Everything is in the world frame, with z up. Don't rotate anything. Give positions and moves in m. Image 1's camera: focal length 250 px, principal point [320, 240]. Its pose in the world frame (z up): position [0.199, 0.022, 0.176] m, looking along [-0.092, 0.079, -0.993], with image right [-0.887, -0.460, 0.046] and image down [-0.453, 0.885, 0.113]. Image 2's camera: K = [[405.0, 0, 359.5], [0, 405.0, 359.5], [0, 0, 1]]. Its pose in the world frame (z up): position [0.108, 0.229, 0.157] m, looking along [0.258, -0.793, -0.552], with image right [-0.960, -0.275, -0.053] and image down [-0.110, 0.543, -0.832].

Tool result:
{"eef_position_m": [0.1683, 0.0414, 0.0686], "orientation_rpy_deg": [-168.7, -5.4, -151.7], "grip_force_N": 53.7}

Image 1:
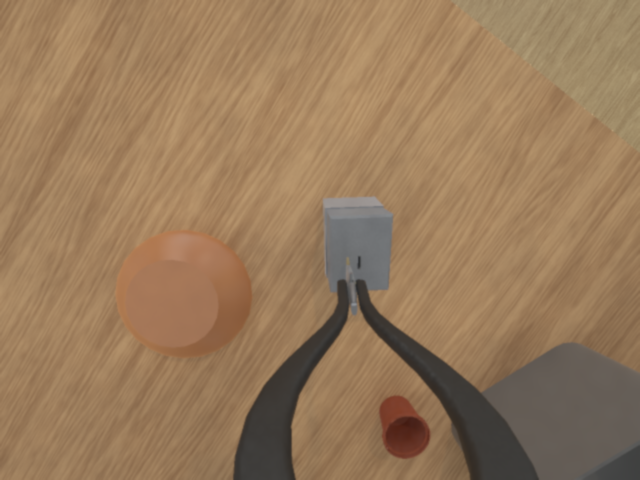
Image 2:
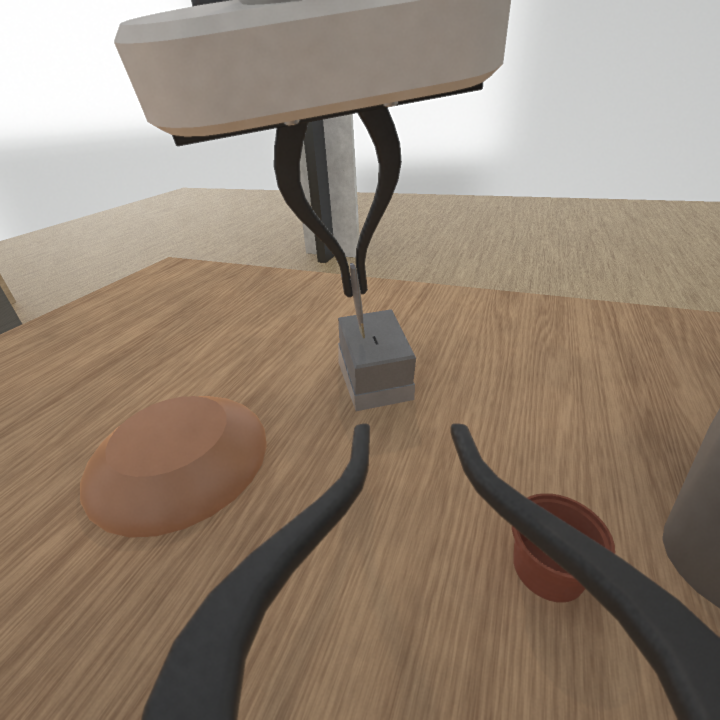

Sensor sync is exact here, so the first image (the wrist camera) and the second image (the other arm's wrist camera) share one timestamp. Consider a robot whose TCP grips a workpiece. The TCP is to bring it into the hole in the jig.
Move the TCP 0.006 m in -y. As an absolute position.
[0.1683, 0.0354, 0.0686]

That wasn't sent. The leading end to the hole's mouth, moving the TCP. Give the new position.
[0.1615, 0.0387, 0.0641]
